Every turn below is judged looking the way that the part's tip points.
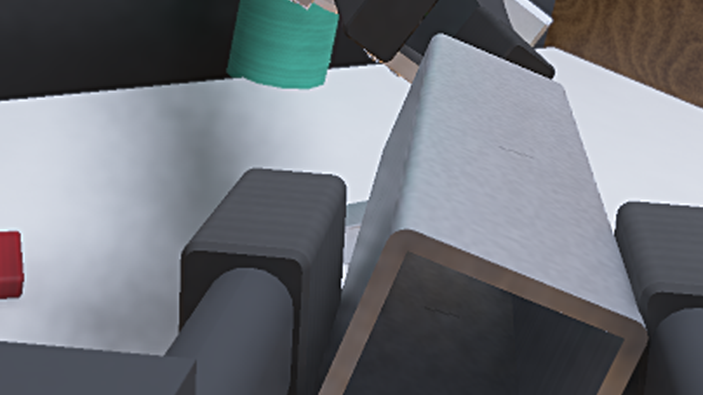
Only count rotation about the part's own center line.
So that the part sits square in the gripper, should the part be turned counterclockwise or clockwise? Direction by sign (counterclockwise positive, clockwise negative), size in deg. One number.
19.1

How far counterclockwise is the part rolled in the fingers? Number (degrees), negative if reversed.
-19.1

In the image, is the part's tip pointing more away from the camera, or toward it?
away
